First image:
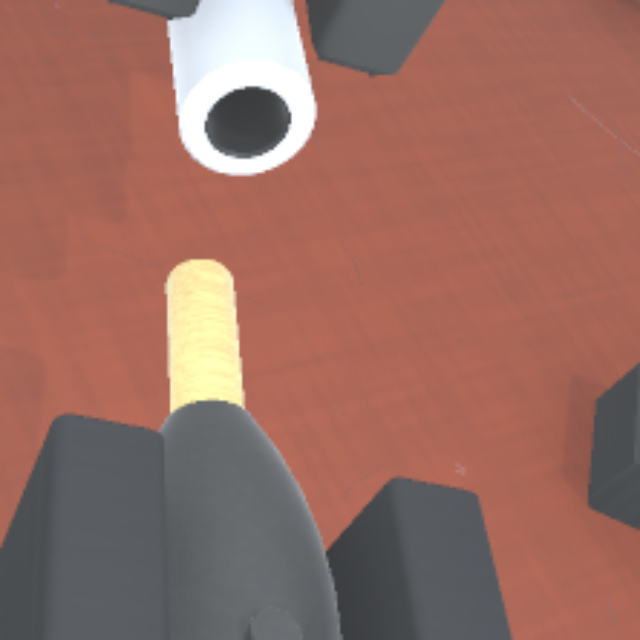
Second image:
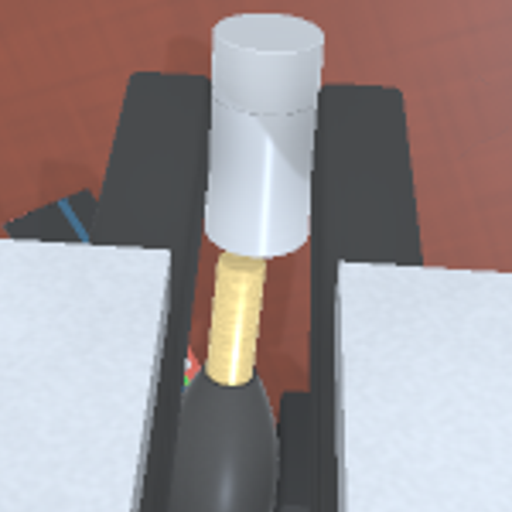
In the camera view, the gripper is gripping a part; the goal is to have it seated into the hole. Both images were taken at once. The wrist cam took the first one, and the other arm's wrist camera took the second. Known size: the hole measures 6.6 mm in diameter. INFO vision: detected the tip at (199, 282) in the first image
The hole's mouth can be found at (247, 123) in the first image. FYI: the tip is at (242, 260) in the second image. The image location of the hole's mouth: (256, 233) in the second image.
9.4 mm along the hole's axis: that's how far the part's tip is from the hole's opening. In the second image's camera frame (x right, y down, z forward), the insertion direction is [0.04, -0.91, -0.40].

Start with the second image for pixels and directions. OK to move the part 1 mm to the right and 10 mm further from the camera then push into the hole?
Not yet. That move goes the wrong way. Swing the part's tail end 2.8° to the right, pivoting on its tip. Move the part 1 mm to the right and 10 mm nearer to the camera. Then push it straight in.
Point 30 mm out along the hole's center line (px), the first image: (295, 406)
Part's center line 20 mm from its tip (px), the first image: (211, 470)
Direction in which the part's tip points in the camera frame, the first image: [-0.02, -0.81, 0.58]
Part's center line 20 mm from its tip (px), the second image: (226, 398)
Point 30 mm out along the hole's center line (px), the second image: (242, 451)
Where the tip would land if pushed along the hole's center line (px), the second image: (246, 191)
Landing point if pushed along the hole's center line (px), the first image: (191, 207)
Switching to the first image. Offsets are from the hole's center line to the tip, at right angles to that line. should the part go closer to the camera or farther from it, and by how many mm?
closer to the camera, 8 mm
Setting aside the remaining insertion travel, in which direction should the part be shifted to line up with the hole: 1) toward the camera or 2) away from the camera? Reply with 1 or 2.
1
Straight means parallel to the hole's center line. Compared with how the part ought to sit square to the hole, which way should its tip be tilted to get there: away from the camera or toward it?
Toward it
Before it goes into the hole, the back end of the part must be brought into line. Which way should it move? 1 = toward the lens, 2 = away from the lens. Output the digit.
2
